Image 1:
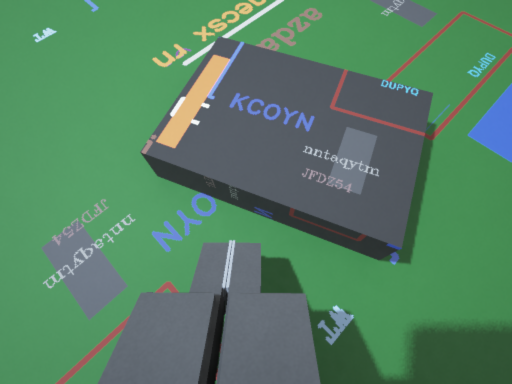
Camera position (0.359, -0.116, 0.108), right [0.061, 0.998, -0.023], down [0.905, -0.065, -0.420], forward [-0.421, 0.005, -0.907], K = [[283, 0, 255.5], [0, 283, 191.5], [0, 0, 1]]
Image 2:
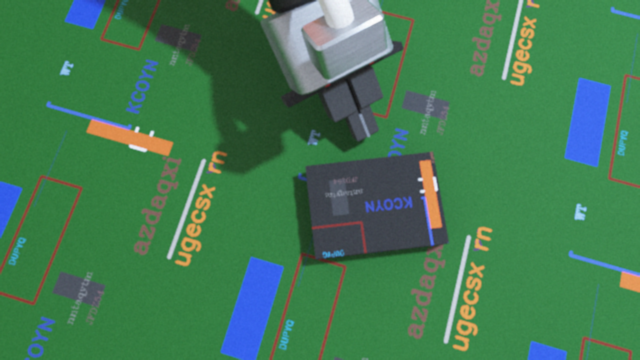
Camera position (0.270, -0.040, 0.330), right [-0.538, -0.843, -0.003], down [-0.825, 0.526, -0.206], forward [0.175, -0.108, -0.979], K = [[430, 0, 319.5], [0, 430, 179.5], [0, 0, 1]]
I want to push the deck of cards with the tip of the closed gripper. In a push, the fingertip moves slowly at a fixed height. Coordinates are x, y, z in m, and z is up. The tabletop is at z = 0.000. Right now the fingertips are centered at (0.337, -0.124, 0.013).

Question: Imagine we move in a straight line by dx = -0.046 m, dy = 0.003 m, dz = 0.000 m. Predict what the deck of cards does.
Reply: It slides, and turns clockwise by about 20° (seen from above).

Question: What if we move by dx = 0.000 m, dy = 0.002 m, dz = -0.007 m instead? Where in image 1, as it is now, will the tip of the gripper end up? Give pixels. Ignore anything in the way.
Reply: (240, 257)

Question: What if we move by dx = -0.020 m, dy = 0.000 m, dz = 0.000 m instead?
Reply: (231, 198)
